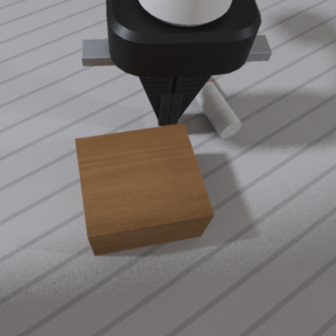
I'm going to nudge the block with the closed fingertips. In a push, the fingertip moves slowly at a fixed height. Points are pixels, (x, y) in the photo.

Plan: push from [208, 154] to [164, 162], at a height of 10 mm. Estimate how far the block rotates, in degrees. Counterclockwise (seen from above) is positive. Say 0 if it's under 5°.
17

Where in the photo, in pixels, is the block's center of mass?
[139, 189]

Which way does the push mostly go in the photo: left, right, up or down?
left
